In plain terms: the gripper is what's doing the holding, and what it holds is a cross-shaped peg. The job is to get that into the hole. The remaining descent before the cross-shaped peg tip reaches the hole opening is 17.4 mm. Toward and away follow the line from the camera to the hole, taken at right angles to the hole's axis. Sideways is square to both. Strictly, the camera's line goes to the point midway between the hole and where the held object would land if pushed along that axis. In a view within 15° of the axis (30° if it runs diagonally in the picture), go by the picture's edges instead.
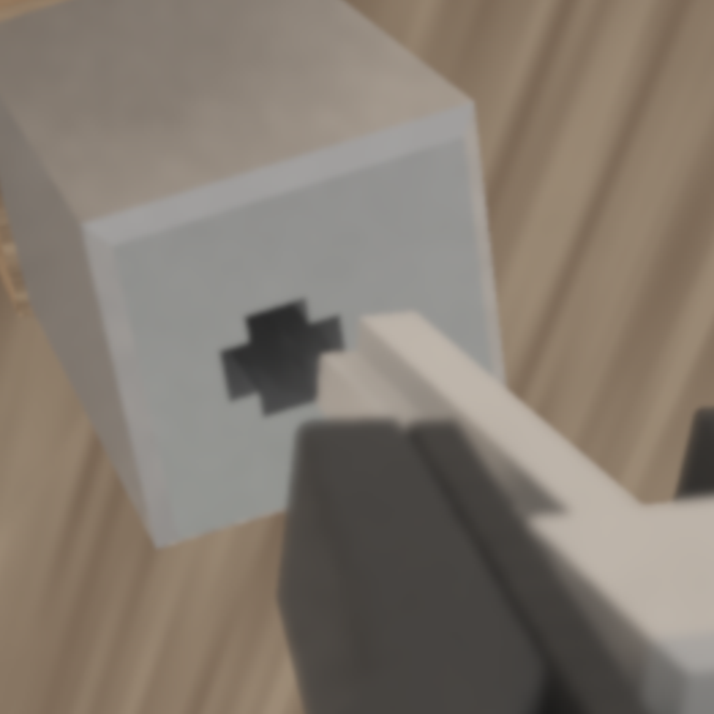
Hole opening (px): (284, 358)
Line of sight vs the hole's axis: 36.1°
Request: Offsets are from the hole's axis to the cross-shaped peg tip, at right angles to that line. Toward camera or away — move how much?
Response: 8 mm away from the camera.
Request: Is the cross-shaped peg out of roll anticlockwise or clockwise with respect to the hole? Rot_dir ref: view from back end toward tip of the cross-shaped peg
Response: Clockwise
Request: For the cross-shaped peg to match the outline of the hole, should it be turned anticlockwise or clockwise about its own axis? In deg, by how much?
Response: Anticlockwise, 13.9°
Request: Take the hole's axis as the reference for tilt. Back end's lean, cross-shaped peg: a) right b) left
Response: a
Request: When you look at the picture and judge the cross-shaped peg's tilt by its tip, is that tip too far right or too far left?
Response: The tip is too far left.
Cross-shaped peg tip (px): (380, 372)
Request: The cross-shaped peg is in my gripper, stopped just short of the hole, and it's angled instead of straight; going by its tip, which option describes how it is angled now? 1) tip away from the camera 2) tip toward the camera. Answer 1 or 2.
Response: 1
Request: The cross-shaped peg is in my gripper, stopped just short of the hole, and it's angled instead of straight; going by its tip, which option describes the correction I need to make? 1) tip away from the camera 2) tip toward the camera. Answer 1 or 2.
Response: 2
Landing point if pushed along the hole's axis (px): (270, 241)
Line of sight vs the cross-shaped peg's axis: 35.3°
